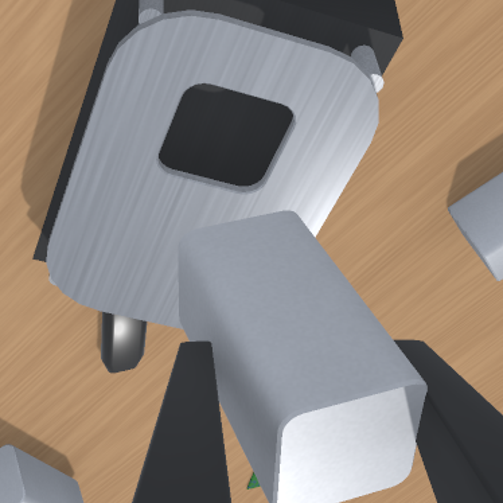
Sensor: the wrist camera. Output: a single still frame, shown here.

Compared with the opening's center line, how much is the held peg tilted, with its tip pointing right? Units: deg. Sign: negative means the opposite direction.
-18.0
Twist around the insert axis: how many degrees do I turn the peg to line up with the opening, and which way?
18.6°, clockwise
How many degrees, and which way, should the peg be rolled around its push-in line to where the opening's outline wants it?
18.6° clockwise.
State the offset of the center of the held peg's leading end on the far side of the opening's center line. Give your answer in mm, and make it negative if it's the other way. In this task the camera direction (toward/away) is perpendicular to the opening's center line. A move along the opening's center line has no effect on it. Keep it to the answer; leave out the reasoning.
-6.3
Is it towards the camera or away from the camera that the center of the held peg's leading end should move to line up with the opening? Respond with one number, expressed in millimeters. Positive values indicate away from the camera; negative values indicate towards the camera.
6.3
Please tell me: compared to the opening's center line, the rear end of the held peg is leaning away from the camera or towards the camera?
towards
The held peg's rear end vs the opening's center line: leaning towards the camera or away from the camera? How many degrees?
3.9 deg towards
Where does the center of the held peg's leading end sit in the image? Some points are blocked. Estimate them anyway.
[237, 269]
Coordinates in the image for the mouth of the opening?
[225, 141]
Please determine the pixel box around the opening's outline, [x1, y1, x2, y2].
[152, 79, 301, 197]
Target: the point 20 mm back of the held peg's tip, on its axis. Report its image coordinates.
[284, 345]
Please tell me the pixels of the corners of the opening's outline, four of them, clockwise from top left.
[189, 79], [301, 110], [257, 197], [152, 170]
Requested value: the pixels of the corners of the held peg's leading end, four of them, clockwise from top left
[179, 232], [297, 208], [290, 302], [181, 328]
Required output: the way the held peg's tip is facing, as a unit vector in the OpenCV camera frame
[-0.30, -0.54, 0.78]
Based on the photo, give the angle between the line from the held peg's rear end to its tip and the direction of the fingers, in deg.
22.3
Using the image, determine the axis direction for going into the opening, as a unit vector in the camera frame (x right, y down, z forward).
[0.00, -0.65, 0.76]
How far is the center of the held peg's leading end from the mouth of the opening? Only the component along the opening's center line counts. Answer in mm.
45.9 mm
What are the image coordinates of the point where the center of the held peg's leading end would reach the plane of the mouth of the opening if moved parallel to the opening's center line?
[224, 117]
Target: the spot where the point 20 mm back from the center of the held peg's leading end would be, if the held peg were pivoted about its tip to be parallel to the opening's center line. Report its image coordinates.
[245, 359]
